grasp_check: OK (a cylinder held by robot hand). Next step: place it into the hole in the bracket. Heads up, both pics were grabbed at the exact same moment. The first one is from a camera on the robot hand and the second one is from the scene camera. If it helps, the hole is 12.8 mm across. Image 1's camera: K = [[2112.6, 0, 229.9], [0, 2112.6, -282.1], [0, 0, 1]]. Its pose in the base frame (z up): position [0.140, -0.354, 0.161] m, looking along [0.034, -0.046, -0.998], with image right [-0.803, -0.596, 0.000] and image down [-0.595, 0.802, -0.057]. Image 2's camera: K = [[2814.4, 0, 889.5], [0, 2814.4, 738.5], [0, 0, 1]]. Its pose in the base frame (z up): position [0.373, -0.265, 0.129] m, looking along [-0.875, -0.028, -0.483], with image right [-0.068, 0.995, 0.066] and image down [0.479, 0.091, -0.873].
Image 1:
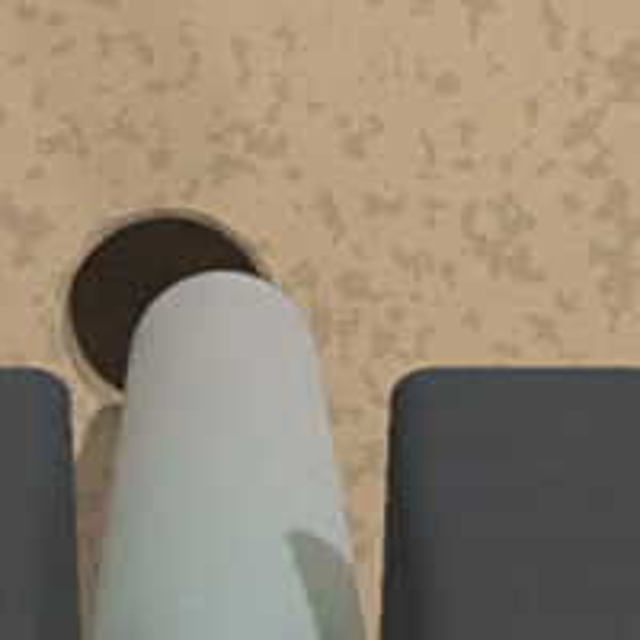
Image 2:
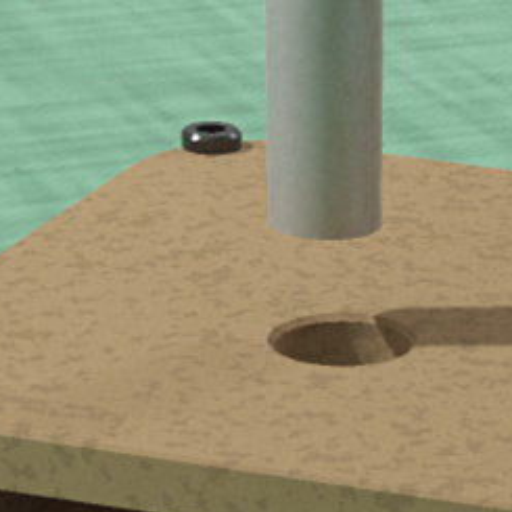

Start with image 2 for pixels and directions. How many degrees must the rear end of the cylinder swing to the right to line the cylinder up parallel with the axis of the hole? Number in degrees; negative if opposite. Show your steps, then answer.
Tip at (325, 222)
10 mm back along its center line: (324, 117)
If it were straight, that would be at (321, 118)
The difference has a component of 3.0 px to the right
At about 11.06 px/mm, that's 3.0 / 11.06 = 0.3 mm
Its rear end leans asin(0.3 / 10) = 2° that way, so its tip points to the left
So: -2
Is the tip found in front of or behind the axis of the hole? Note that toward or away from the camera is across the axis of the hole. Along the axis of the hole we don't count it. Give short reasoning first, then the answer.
Image 2: tip at (325, 222), hole at (342, 339)
Image 1: tip at (223, 366), hole at (166, 323)
Let g be the gap along the axis, d the offset away from image 2's camera, and s the offset to the right in image 2
s ≈ -1.3 mm
In image 2 it looks 10.8 mm out along the axis: 0.93 g + 0.36 d = 10.8
In image 1 it looks 3.5 mm across the axis (right is positive): 0.97 d - 0.25 s = 3.5
Solving: g = 10.3 mm, d = 3.3 mm
So: behind
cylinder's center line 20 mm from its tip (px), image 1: (225, 487)
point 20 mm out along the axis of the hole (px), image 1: (154, 412)
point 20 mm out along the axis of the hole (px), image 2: (336, 132)
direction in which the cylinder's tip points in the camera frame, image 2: [-0.09, 0.88, 0.46]
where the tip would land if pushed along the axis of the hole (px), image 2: (328, 326)
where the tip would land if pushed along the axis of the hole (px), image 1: (223, 324)
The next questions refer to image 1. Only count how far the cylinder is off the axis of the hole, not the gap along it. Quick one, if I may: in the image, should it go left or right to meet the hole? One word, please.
left
